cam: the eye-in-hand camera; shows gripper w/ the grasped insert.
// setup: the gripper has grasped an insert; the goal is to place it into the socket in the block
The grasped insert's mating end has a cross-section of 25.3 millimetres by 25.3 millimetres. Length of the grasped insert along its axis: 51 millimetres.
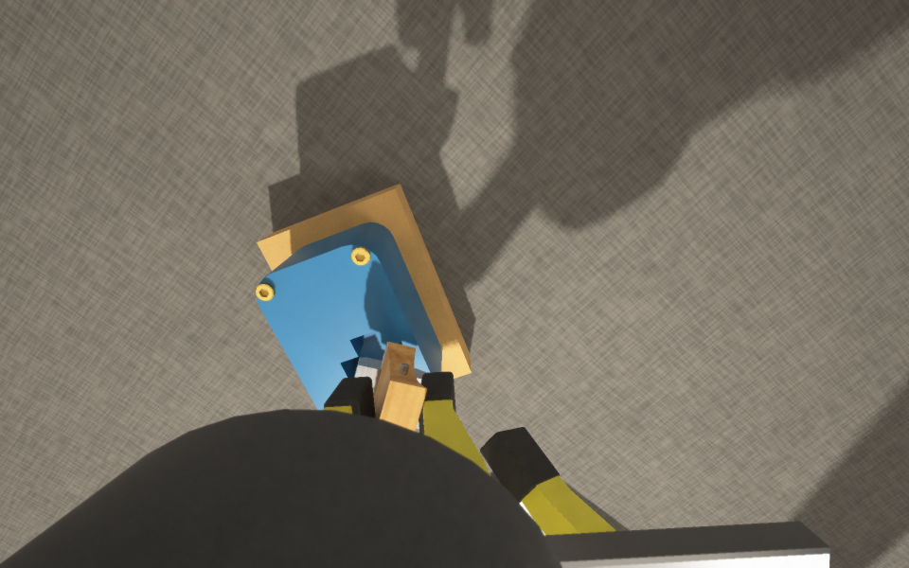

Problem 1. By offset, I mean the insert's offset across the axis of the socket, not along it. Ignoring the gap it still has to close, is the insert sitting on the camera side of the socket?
Yes
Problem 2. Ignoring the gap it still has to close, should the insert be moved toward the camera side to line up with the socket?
No
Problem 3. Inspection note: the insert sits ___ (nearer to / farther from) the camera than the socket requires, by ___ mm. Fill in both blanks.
Nearer to, 4 mm
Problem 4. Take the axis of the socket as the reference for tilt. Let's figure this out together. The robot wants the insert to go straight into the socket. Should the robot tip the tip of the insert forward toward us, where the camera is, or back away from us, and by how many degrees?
Forward toward us, 14 degrees.
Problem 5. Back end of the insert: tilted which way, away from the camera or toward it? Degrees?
Toward the camera, 14°
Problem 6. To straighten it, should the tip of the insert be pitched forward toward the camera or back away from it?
The tip should be pitched forward toward the camera.
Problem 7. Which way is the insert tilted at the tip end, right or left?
Left
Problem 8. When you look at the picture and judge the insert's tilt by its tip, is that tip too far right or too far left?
The tip is too far left.
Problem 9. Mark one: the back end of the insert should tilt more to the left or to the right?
left
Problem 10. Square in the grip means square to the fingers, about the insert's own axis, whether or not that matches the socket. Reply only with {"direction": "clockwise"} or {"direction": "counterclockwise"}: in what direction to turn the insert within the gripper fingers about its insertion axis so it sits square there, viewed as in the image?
{"direction": "counterclockwise"}
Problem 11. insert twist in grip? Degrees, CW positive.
+20°
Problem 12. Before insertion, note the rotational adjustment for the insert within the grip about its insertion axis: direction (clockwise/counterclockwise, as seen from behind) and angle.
Counterclockwise, 20°
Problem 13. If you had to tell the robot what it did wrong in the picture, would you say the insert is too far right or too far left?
I'd say it's too far right.
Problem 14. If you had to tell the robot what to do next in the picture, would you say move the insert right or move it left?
I'd say move it left.
